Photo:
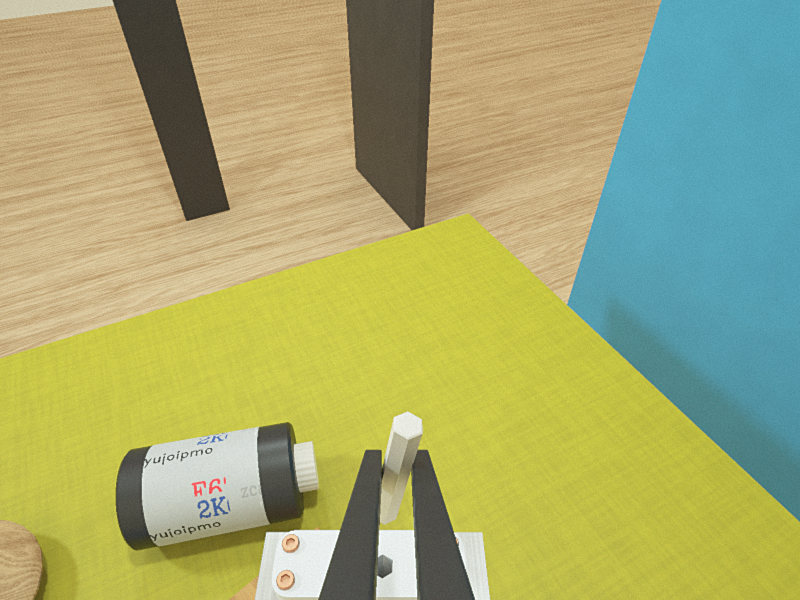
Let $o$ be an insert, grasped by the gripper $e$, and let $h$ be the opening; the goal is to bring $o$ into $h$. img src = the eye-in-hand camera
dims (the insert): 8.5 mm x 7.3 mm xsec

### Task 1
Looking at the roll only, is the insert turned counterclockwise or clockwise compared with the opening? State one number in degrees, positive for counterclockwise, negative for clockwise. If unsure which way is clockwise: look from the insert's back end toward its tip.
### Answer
0
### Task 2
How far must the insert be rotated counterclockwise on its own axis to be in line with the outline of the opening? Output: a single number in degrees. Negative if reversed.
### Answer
0
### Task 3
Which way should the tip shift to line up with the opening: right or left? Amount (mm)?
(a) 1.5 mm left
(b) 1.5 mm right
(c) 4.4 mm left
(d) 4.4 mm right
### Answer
a
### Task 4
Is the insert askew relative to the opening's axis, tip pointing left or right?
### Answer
Left
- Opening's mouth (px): [382, 566]
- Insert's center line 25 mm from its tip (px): [395, 473]
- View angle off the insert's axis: 26°
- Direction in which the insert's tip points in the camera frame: [-0.14, 0.71, 0.69]
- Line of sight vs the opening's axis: 20°
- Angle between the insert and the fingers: 59°
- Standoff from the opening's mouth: 43.4 mm
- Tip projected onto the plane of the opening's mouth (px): [386, 563]
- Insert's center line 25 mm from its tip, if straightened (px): [383, 473]
